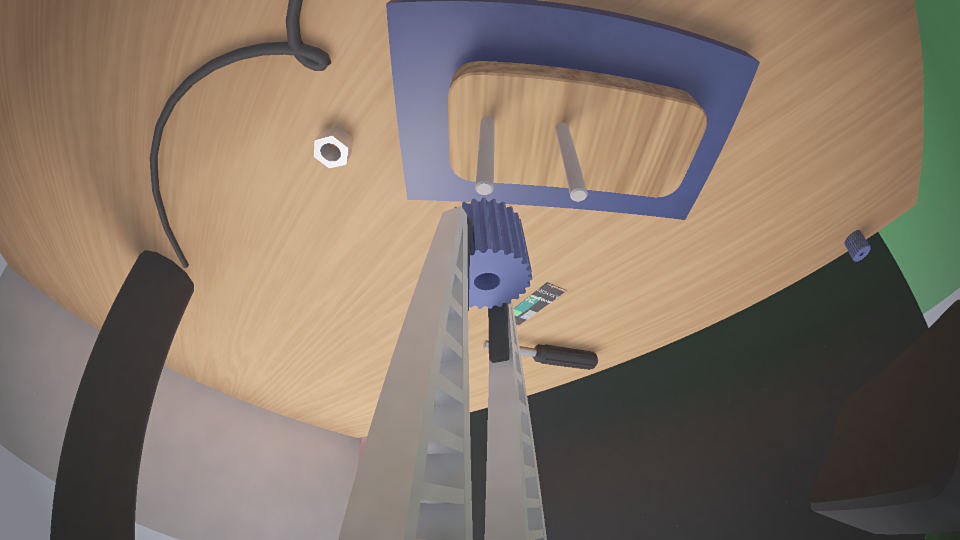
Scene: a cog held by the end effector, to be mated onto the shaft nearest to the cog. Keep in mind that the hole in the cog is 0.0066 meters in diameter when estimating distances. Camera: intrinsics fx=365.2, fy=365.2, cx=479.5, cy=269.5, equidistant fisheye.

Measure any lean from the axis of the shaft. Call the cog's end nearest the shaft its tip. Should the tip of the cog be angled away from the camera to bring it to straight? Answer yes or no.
no

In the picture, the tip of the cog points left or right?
left

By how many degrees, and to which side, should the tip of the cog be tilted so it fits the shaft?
5° to the right

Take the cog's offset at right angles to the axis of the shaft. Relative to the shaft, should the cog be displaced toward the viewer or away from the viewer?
Away from the viewer
